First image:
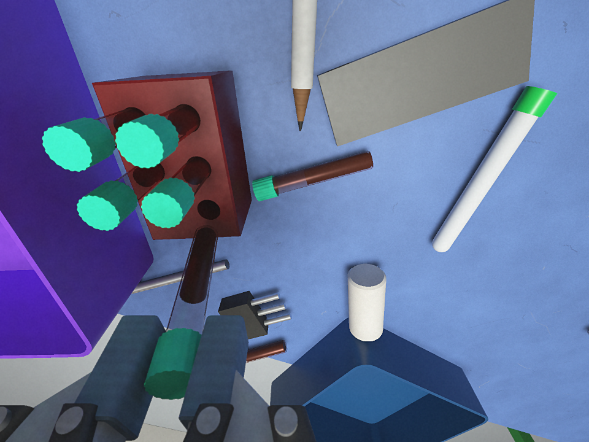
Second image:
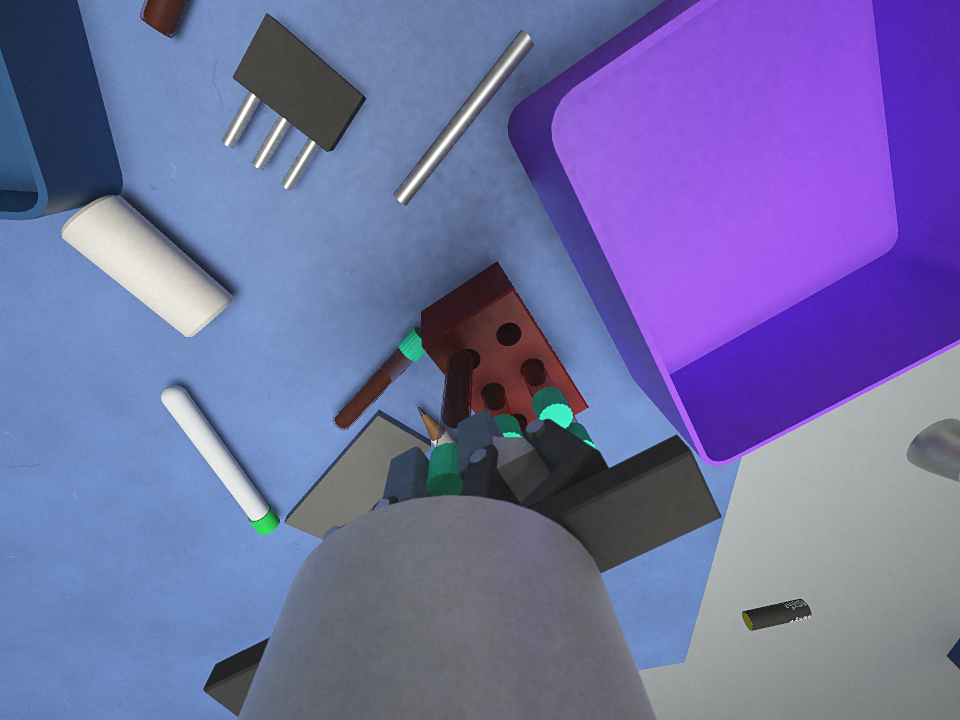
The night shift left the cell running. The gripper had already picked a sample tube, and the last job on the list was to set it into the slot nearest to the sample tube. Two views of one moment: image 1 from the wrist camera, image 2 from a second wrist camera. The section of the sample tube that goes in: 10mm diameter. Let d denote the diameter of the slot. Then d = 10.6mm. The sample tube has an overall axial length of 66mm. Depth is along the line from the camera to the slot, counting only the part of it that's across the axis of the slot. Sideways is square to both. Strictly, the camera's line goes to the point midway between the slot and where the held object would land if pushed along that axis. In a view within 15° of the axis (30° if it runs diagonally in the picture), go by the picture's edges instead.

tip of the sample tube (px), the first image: (206, 233)
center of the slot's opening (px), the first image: (208, 209)
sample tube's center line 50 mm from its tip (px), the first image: (185, 328)
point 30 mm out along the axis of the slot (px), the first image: (186, 249)
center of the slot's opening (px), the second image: (468, 360)
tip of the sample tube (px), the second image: (460, 358)
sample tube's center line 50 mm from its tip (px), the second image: (453, 447)
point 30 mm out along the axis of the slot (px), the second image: (476, 398)
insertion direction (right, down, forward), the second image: [-0.12, -0.46, 0.88]
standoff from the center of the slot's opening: 9.3 mm
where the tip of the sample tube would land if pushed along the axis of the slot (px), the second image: (458, 348)
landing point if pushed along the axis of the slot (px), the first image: (212, 222)

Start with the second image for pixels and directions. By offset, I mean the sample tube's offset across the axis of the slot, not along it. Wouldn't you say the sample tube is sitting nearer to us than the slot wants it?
Yes

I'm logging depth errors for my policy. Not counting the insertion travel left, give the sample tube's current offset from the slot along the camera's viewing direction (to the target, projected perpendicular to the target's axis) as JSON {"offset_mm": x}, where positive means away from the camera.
{"offset_mm": -6.3}

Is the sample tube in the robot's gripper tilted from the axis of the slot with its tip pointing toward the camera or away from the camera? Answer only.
toward

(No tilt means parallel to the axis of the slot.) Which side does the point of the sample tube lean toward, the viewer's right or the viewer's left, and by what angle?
The viewer's right, 8°

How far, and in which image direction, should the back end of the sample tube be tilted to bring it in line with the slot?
8° to the right
